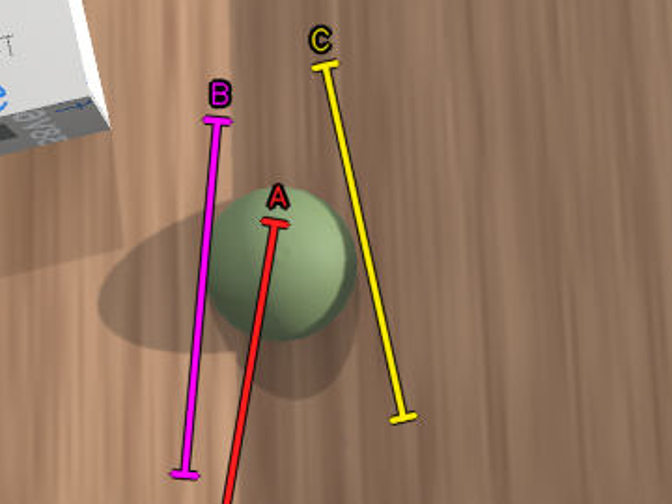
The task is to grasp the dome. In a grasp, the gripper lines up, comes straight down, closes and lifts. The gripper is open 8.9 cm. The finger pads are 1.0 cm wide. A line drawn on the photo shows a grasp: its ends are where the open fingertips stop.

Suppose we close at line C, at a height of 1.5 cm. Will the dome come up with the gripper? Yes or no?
No
